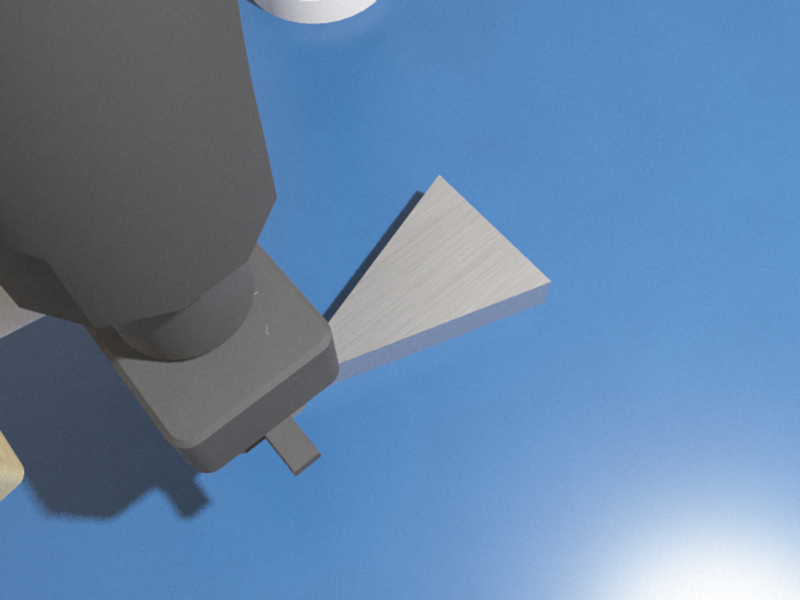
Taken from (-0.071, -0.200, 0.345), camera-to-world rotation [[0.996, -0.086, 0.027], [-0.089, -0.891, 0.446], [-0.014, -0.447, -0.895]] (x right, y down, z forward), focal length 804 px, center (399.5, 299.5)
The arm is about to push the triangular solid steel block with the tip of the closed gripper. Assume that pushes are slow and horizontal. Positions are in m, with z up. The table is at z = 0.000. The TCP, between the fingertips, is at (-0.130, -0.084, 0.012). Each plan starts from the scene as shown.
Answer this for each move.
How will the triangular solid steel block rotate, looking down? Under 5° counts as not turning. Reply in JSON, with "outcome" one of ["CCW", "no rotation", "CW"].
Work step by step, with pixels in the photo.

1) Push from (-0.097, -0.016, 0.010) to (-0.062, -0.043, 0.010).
Center of mass: (426, 286)
Path: (321, 275) to (398, 320)
Looking along the push, its line passes 0.021 m right of the center of mass.
Pushing on the right turns it counterclockwise.
Answer: {"outcome": "CCW"}

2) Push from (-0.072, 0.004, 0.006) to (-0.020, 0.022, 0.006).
Center of mass: (426, 286)
Path: (371, 239) to (471, 199)
Looking along the push, its line passes 0.037 m left of the center of mass.
Pushing on the left turns it clockwise.
Answer: {"outcome": "CW"}

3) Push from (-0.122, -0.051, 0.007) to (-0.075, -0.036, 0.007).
Center of mass: (426, 286)
Path: (270, 351) to (371, 312)
The line of the push goes through the center of mass.
The fingertip meets that side 56° from head-on, so it slides along it, and the force ends up right of the center of mass.
That turns it counterclockwise.
Answer: {"outcome": "CCW"}

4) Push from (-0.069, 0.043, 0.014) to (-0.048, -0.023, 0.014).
Center of mass: (426, 286)
Path: (369, 164) to (424, 276)
Looking along the push, its line passes 0.001 m left of the center of mass.
The fingertip meets that side 35° from head-on, so it slides along it, and the force ends up left of the center of mass.
That turns it clockwise.
Answer: {"outcome": "CW"}

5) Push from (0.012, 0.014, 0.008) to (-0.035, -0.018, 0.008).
Center of mass: (426, 286)
Path: (537, 205) to (450, 271)
The line of the push goes through the center of mass.
That leaves almost no lever to turn it.
Answer: {"outcome": "no rotation"}

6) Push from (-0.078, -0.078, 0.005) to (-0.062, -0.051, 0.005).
Center of mass: (426, 286)
Path: (370, 398) to (400, 341)
The line of the push goes through the center of mass.
The fingertip meets that side 49° from head-on, so it slides along it, and the force ends up left of the center of mass.
That turns it clockwise.
Answer: {"outcome": "CW"}

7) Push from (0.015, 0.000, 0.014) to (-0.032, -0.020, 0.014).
Center of mass: (426, 286)
Path: (551, 223) to (459, 266)
Looking along the push, its line passes 0.001 m right of the center of mass.
That leaves almost no lever to turn it.
Answer: {"outcome": "no rotation"}

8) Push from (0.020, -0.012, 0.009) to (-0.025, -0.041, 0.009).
Center of mass: (426, 286)
Path: (564, 248) to (479, 310)
Looking along the push, its line passes 0.024 m left of the center of mass.
Pushing on the left turns it clockwise.
Answer: {"outcome": "CW"}
